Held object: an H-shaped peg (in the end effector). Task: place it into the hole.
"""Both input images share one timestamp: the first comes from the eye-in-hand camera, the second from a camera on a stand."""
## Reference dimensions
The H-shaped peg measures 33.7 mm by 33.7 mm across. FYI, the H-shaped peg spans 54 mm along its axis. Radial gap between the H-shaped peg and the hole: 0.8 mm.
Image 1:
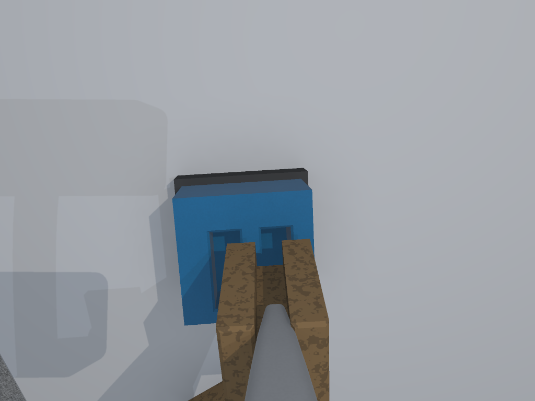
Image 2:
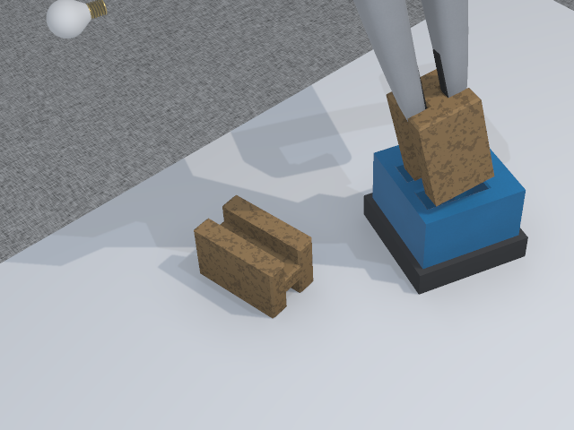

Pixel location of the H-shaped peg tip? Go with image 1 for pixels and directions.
(270, 275)
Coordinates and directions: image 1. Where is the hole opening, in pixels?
(252, 269)
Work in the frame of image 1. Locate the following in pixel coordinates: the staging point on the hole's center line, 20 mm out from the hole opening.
(254, 286)
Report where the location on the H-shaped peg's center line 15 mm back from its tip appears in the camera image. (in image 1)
(271, 295)
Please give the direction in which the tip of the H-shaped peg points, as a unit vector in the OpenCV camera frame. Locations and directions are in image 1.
[-0.02, -0.39, 0.92]
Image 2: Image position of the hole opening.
(441, 176)
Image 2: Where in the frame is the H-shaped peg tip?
(449, 173)
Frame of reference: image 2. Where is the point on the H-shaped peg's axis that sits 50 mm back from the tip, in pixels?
(433, 101)
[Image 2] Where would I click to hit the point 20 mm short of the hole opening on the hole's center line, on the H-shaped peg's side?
(444, 147)
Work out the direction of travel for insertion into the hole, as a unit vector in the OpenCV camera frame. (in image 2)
[0.04, 0.71, 0.71]
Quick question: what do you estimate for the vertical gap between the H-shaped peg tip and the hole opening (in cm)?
0.8 cm
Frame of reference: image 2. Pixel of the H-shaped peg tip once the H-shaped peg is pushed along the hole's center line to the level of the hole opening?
(448, 185)
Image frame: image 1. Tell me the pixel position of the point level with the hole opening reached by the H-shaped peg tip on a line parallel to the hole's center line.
(269, 268)
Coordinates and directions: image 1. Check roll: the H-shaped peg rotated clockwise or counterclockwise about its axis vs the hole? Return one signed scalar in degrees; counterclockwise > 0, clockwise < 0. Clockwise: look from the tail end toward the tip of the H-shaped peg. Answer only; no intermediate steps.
0.7
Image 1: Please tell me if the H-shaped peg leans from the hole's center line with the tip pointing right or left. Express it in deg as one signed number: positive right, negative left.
4.5
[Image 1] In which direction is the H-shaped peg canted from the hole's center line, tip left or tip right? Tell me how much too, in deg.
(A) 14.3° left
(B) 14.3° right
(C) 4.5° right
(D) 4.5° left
C
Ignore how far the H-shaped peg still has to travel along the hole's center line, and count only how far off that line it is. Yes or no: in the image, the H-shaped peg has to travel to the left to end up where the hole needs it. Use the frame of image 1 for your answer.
Yes
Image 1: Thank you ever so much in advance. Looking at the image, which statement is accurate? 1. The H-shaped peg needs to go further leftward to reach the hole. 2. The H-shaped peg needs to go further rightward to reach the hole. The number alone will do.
1
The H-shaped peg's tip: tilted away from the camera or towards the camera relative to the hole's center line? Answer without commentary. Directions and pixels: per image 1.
Towards
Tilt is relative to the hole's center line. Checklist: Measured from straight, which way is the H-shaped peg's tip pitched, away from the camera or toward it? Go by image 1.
The tip is pitched 11.5° toward the camera.
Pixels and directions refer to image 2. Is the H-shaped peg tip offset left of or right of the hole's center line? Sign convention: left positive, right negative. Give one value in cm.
-0.4
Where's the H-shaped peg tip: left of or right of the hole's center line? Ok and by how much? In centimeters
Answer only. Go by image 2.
Right, 0.4 cm
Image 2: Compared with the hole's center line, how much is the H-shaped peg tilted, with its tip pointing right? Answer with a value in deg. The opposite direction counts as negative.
11.8
